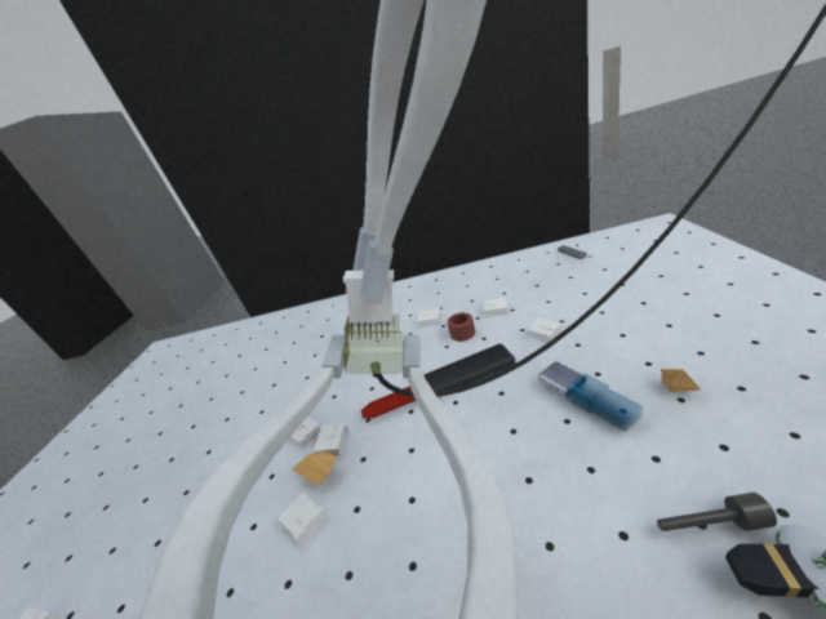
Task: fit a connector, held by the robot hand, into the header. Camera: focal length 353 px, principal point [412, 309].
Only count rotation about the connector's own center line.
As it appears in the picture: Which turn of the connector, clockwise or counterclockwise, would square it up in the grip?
Counterclockwise
